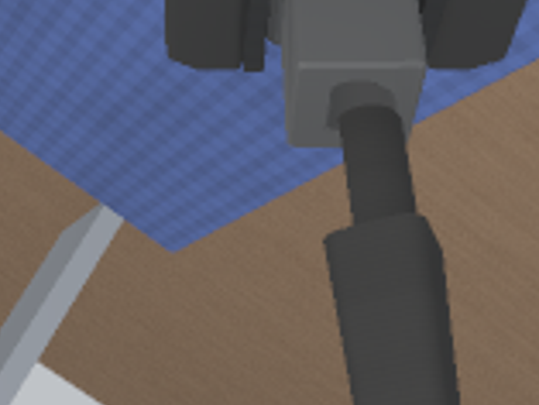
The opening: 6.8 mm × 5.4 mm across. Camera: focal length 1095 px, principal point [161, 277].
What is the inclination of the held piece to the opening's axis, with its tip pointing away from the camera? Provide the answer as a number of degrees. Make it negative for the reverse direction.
-4.8
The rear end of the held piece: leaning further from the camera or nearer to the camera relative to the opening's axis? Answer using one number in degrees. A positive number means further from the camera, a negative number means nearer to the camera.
4.8
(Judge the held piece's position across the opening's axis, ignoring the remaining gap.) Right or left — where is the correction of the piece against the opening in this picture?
Left
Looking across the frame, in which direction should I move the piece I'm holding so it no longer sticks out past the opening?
To the left.
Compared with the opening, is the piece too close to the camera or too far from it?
Too far
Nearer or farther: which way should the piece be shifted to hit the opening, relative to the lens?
Nearer
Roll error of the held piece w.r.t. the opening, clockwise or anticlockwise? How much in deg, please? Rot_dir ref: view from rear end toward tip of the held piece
23.6° anticlockwise
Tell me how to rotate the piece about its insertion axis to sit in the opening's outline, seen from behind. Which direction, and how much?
Clockwise, 23.6 degrees
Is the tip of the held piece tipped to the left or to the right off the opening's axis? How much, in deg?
1.9° left
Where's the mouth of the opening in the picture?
[354, 109]
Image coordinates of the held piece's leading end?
[365, 125]
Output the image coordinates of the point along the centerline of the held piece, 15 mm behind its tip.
[388, 274]
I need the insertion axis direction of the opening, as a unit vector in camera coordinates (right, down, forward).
[0.02, -0.84, 0.54]
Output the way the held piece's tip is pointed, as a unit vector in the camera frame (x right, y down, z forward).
[-0.03, -0.88, 0.48]
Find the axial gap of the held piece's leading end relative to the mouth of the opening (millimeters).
1.2
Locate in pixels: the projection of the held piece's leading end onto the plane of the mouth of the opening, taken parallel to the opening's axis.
[364, 114]
